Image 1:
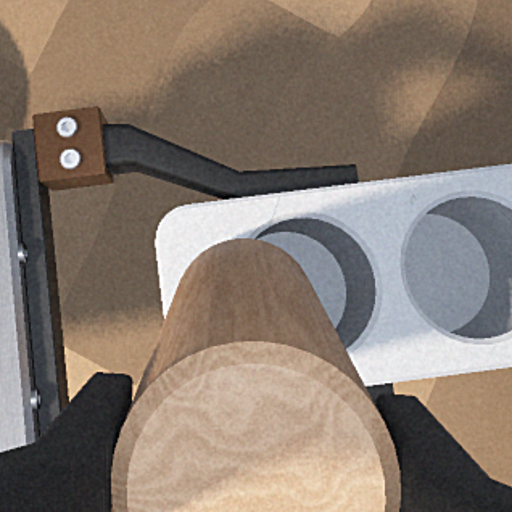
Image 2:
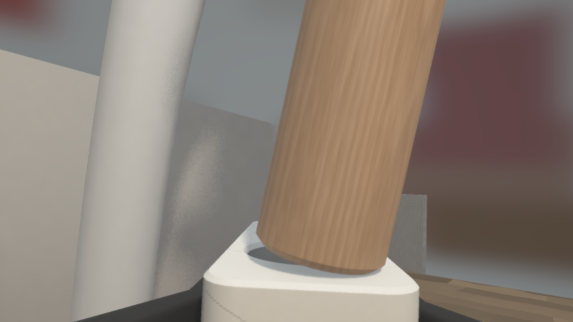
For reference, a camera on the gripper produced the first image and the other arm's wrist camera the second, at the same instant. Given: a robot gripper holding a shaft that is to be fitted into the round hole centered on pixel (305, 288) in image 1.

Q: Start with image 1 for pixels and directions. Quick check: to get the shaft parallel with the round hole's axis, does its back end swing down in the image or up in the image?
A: Up
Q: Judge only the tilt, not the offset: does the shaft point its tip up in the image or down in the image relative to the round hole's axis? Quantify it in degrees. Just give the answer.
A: 10° up
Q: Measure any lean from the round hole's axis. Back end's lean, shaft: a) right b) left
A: b
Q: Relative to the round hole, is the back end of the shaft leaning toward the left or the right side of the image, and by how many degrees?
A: Toward the left side, 3 degrees
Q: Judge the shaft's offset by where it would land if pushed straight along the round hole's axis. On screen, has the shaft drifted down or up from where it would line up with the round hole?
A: Down
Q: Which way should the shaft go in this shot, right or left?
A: It should go right.
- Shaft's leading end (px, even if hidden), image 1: (244, 307)
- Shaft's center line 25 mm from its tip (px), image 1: (245, 329)
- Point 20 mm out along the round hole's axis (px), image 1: (317, 286)
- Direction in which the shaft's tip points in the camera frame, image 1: [0.06, 0.03, 1.00]
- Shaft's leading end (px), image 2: (318, 252)
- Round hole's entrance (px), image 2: (305, 251)
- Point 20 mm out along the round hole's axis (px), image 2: (308, 180)
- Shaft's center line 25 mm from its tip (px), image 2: (340, 152)
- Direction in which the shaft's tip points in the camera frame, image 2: [-0.21, 0.98, 0.04]
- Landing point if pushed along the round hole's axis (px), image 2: (317, 263)
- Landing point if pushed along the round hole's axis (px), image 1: (243, 307)
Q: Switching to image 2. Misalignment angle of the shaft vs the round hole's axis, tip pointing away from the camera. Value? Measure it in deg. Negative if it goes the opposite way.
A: +4
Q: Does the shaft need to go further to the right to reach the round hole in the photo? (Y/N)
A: N
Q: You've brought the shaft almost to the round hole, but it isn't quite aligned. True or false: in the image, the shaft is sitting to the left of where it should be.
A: False
